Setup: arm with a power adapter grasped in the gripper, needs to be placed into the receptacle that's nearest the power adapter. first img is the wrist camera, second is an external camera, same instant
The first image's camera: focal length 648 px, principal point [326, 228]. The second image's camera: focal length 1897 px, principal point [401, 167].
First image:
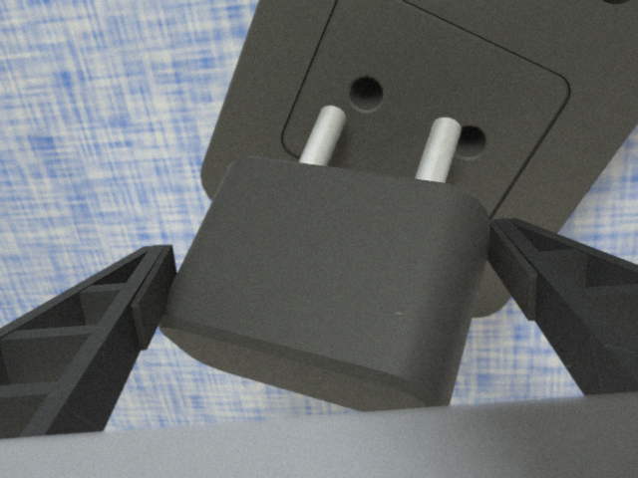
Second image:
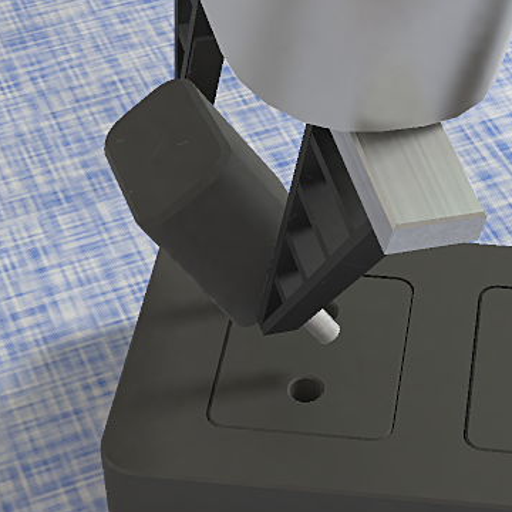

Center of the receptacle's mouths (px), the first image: [417, 118]
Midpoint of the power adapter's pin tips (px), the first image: [389, 118]
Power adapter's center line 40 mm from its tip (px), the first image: [303, 349]
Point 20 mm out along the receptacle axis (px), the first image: [411, 166]
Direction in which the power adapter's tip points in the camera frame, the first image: [0.33, -0.84, 0.42]
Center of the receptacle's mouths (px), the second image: [313, 349]
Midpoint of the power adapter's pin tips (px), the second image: [315, 309]
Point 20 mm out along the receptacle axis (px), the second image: [311, 266]
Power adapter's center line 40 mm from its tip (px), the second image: [175, 161]
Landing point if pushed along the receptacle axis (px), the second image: [316, 330]
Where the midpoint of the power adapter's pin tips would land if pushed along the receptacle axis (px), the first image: [391, 107]
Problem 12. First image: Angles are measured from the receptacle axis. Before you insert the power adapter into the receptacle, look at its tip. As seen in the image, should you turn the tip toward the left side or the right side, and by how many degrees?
The left side, 7 degrees
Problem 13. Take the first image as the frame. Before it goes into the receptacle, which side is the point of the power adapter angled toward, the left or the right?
It's angled toward the right.
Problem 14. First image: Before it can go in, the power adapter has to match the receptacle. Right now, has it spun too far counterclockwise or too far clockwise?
counterclockwise
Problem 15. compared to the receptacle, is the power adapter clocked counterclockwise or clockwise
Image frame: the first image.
counterclockwise
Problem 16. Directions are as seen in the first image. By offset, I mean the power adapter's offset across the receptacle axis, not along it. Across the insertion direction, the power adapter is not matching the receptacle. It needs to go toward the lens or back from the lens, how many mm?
Back from the lens, 1.0 mm.
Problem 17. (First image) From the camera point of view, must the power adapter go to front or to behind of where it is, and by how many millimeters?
To behind, 1.0 mm
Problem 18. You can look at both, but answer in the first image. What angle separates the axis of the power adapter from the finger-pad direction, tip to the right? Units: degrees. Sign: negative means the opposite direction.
23
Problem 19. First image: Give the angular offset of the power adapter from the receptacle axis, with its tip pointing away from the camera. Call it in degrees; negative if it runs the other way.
-34
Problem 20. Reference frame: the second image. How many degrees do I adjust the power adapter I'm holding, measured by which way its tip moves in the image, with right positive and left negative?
-34°
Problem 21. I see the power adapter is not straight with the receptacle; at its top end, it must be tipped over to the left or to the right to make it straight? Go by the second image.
It must be tipped to the right.
